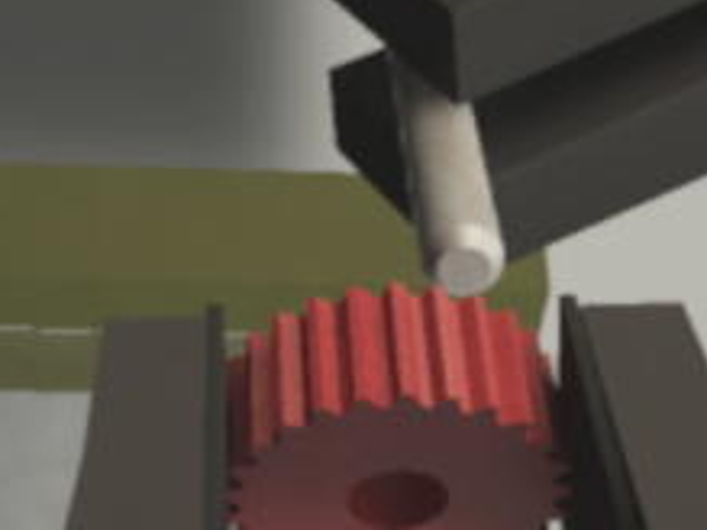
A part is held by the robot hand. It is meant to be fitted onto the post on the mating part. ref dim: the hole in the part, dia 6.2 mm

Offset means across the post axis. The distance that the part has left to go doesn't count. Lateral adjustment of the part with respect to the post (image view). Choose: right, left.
Right
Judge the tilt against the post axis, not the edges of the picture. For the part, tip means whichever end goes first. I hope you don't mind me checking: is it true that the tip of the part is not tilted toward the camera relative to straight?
No
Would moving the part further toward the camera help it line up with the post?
No
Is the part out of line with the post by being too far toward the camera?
Yes
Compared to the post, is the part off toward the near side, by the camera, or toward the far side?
Toward the near side, 1.1 mm.
